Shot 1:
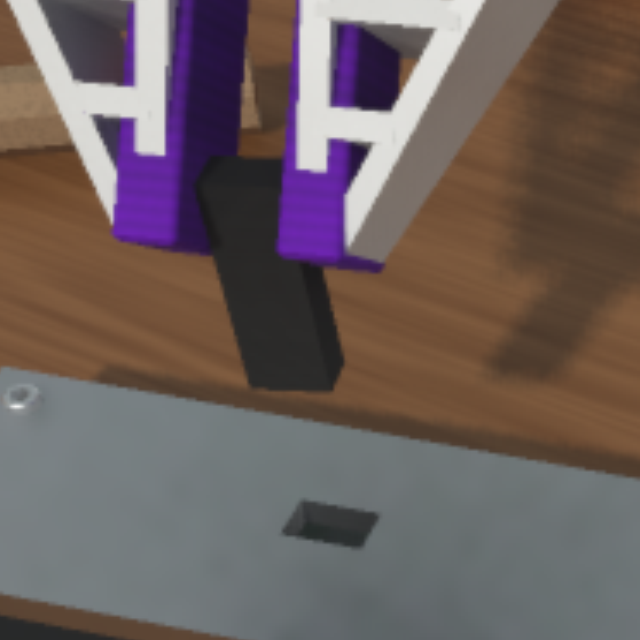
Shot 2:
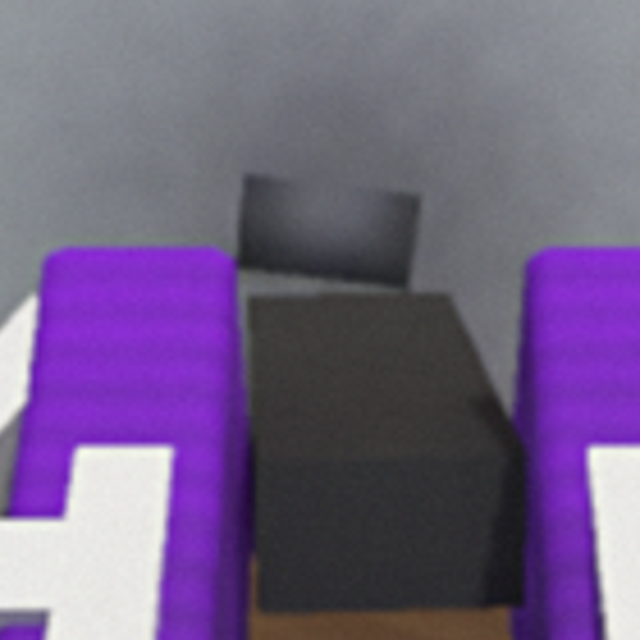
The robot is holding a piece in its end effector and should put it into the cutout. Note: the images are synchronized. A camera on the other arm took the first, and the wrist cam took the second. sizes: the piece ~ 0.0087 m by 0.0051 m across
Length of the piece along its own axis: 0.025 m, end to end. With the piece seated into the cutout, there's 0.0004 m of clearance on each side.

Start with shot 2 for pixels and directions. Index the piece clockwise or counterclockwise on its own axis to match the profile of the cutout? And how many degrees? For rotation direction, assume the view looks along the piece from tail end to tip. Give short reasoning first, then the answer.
Across its tip, its midline runs from [248, 352] to [447, 349]
Matched to the cutout, that would run from [248, 340] to [447, 360]
So it's rolled about 7° counterclockwise
=> 7 deg clockwise

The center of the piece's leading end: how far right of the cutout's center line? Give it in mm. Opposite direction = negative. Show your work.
Tip at [348, 350], cutout at [326, 238]
Gap along the axis ≈ 19.7 mm
Pushed straight in, it lands at [347, 264]
Its miss has a component of 21.3 px right
Scale that way ≈ 18.96 px/mm
Offset = 21.3 / 18.96 = 1.1 mm
=> 1.1

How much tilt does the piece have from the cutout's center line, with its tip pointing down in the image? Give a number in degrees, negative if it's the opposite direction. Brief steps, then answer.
Tip at [348, 350]
20 mm back along its center line: [382, 489]
If it were straight, that would be at [349, 485]
The difference has a component of 4.1 px down in the image
At about 28.29 px/mm, that's 4.1 / 28.29 = 0.1 mm
Its tail end leans asin(0.1 / 20) = 0° that way
=> 0

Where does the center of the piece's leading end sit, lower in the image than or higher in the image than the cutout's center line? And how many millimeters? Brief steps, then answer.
Tip at [348, 350], cutout at [326, 238]
Gap along the axis ≈ 19.7 mm
Pushed straight in, it lands at [347, 264]
Its miss has a component of 26.3 px down in the image
Scale that way ≈ 18.65 px/mm
Offset = 26.3 / 18.65 = 1.4 mm
=> 1.4 mm lower

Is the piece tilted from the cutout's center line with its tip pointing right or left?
left

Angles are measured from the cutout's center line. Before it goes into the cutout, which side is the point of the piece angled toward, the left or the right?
It's angled toward the left.

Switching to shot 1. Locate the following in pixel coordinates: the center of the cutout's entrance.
[330, 524]

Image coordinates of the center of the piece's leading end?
[297, 375]

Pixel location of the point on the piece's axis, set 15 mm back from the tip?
[267, 256]

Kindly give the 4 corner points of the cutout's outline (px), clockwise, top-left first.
[301, 499], [381, 514], [361, 549], [280, 534]

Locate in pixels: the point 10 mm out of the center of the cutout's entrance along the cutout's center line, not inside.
[317, 455]

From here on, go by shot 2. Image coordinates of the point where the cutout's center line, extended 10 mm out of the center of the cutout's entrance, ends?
[324, 275]

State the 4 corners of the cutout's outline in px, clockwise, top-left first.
[243, 173], [422, 194], [408, 302], [231, 282]

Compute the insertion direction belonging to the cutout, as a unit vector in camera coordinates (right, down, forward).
[-0.02, -0.14, 0.99]

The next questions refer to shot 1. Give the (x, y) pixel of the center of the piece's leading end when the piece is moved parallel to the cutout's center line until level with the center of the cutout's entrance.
[324, 514]

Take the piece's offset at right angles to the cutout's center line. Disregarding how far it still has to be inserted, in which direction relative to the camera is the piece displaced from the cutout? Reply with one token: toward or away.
away

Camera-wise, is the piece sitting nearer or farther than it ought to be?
farther

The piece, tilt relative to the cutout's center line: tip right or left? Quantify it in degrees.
3 deg right

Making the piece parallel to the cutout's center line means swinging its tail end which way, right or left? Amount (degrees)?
3 deg right
